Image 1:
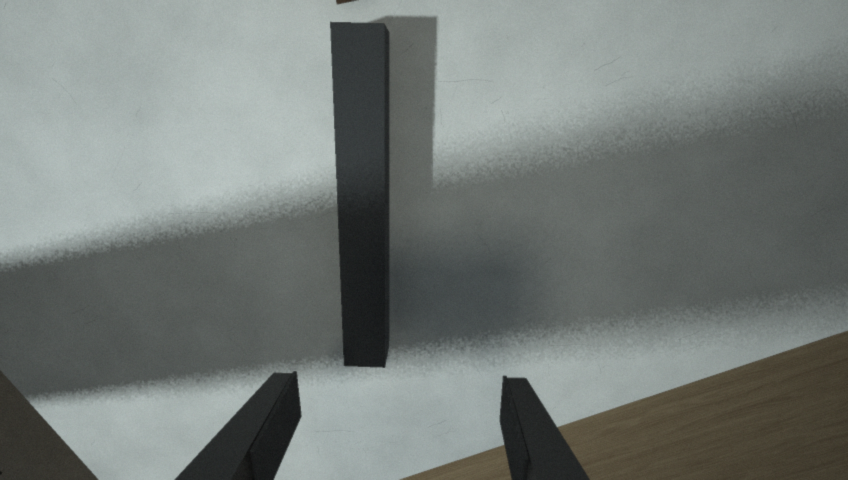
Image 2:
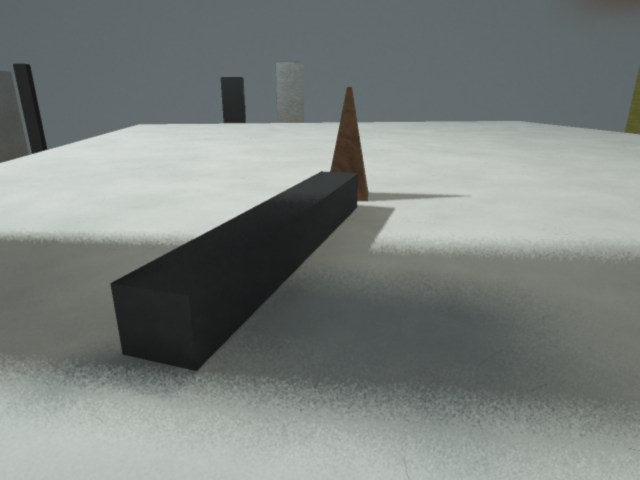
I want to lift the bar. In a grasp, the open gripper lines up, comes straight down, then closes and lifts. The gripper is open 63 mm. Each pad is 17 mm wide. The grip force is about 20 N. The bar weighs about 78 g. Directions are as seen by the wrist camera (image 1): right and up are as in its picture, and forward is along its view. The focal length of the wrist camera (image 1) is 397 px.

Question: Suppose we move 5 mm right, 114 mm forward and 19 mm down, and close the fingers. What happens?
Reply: A finger hits the bar on the way in.

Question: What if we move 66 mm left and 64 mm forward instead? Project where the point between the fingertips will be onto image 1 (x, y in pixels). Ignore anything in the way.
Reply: (268, 343)

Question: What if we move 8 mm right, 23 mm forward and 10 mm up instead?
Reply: (426, 345)

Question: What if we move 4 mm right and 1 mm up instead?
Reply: (412, 391)
